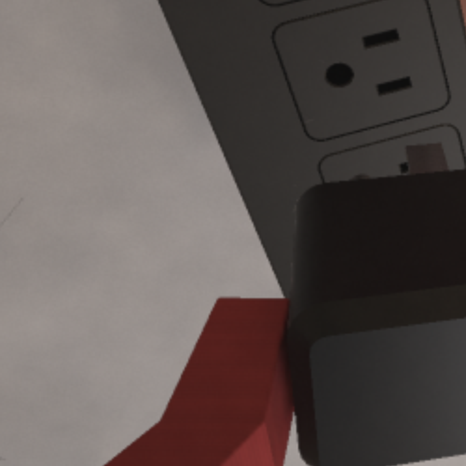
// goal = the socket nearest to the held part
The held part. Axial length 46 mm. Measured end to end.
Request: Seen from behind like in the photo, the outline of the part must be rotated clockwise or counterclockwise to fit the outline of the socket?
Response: counterclockwise

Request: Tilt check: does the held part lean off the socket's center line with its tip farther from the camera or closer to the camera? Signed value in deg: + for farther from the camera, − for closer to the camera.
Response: 6

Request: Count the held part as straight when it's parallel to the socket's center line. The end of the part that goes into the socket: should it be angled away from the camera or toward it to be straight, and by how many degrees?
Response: Toward the camera, 6°

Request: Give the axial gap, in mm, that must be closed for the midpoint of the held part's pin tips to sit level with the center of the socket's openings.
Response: 40 mm

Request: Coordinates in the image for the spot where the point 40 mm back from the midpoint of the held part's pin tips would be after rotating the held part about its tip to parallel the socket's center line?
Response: (423, 377)

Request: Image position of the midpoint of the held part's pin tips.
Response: (394, 181)

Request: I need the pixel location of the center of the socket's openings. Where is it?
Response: (365, 68)

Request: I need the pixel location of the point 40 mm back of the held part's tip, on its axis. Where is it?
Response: (421, 355)

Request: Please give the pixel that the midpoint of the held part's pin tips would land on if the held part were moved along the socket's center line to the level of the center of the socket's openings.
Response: (378, 67)
